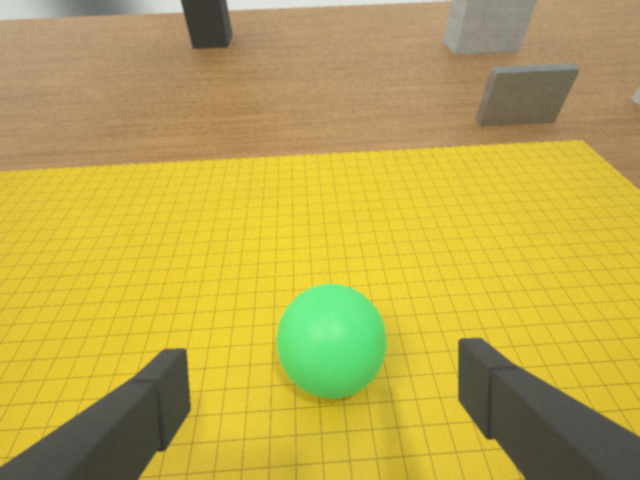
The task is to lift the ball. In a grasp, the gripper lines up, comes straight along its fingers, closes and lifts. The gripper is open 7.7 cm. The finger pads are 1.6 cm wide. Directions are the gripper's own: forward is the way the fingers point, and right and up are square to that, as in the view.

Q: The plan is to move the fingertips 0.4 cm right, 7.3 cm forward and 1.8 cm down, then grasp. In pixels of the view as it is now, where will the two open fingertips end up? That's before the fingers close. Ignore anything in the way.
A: (253, 342) and (407, 337)

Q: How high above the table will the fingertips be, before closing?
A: 2.1 cm

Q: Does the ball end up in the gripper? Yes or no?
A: Yes

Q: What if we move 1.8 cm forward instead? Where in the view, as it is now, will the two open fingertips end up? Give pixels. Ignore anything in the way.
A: (209, 353) and (435, 345)

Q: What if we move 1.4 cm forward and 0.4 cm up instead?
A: (204, 347) and (440, 338)
